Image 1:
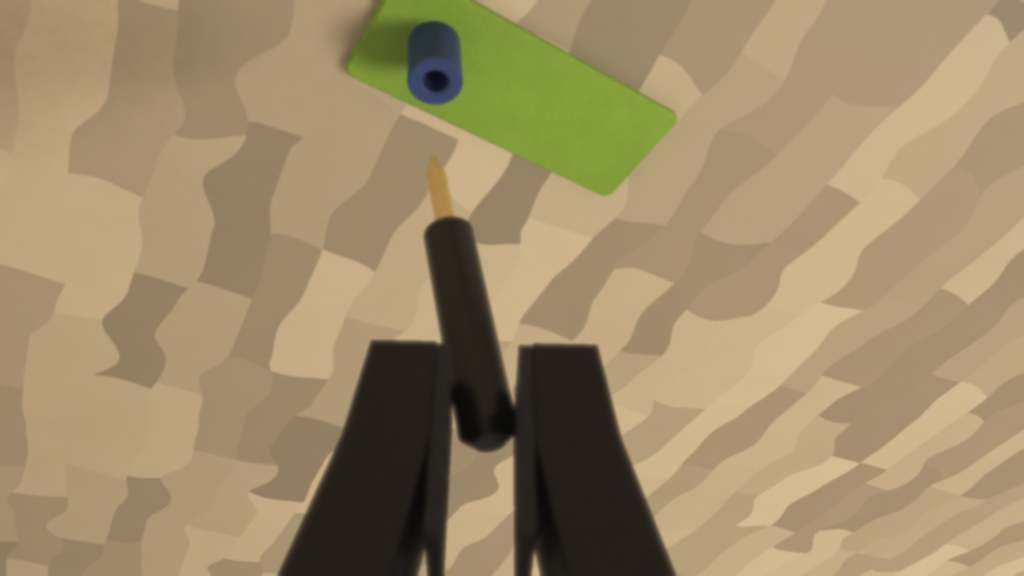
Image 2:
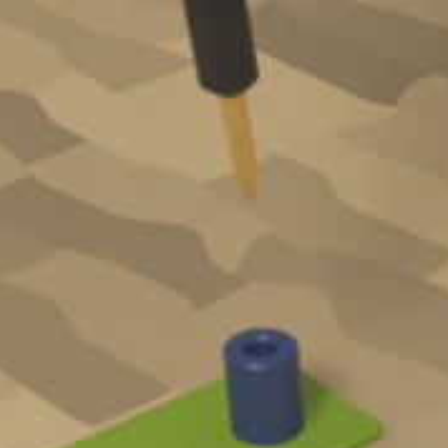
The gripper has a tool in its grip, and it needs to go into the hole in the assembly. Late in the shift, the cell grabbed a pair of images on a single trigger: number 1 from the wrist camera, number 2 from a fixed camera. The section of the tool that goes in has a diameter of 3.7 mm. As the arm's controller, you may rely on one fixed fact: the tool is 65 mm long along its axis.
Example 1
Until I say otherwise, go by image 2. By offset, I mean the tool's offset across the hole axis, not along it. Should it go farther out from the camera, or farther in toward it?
Farther in toward the camera, 0.7 mm.
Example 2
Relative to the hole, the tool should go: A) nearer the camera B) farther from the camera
A
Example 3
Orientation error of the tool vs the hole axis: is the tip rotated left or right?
right
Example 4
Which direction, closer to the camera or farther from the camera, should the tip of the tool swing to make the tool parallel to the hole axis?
closer
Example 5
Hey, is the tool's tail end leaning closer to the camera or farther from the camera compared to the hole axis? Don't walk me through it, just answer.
closer
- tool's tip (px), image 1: (432, 154)
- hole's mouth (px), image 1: (435, 82)
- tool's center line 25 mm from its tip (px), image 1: (450, 246)
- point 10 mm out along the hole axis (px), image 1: (436, 110)
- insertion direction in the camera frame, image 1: [-0.08, -0.73, 0.68]
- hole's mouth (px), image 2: (260, 346)
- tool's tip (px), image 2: (251, 203)
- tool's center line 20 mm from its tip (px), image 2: (230, 89)
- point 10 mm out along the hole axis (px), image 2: (255, 291)
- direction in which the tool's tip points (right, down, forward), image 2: [0.02, 0.72, 0.69]
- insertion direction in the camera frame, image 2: [-0.04, 0.79, 0.61]
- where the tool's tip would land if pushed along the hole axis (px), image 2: (264, 343)
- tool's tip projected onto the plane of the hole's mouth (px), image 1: (430, 81)
